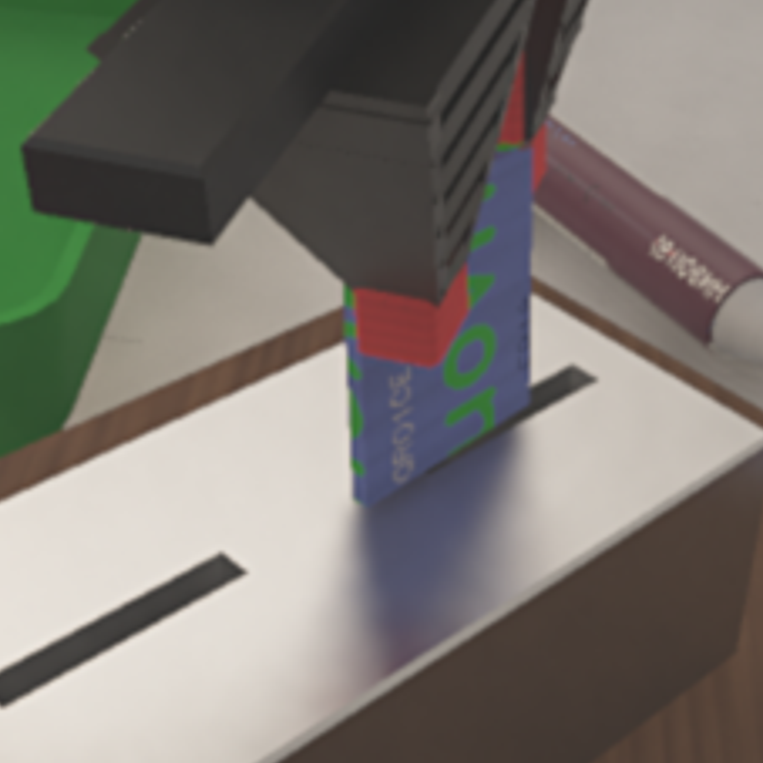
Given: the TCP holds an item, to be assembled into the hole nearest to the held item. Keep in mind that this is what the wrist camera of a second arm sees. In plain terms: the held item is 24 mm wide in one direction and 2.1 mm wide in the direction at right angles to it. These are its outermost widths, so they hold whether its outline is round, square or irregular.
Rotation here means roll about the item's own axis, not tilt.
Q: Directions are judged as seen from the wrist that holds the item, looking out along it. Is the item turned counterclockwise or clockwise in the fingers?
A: clockwise

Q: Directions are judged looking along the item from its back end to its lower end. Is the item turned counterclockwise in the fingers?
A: no

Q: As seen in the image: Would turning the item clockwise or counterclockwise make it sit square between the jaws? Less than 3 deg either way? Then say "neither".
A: counterclockwise

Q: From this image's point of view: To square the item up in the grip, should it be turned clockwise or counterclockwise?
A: counterclockwise
